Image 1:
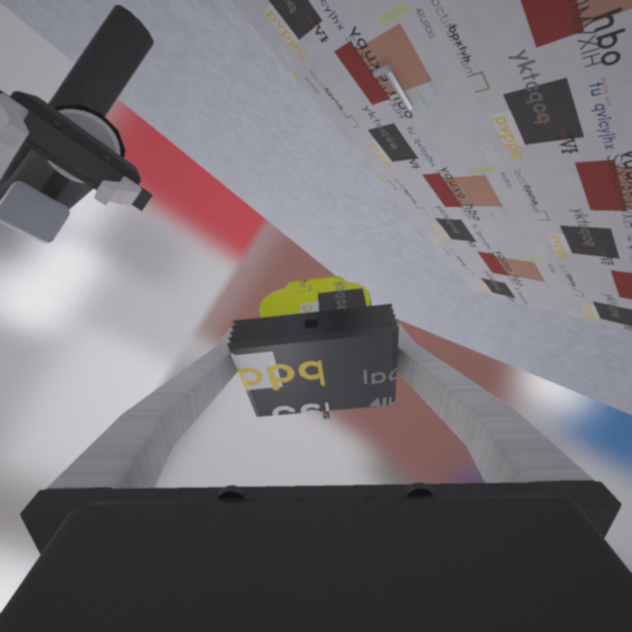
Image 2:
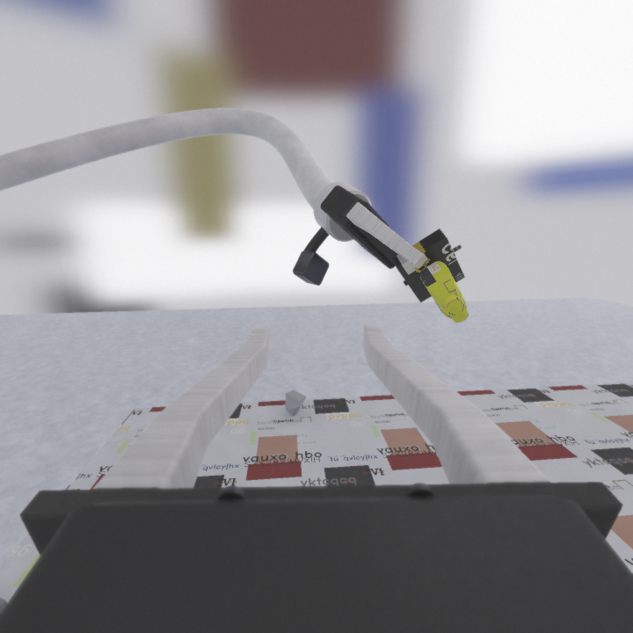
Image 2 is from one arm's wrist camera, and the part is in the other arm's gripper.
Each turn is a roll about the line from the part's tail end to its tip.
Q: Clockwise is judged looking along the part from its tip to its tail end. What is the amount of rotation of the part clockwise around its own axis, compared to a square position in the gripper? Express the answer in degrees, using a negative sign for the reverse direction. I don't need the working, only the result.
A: +7

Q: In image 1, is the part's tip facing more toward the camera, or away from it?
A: Away

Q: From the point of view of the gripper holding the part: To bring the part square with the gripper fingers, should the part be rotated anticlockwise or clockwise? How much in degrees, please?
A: Clockwise, 7°

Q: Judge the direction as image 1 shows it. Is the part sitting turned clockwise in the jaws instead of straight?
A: No

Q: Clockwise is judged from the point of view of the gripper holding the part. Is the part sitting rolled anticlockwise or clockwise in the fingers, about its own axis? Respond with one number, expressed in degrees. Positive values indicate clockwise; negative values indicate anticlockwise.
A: -7
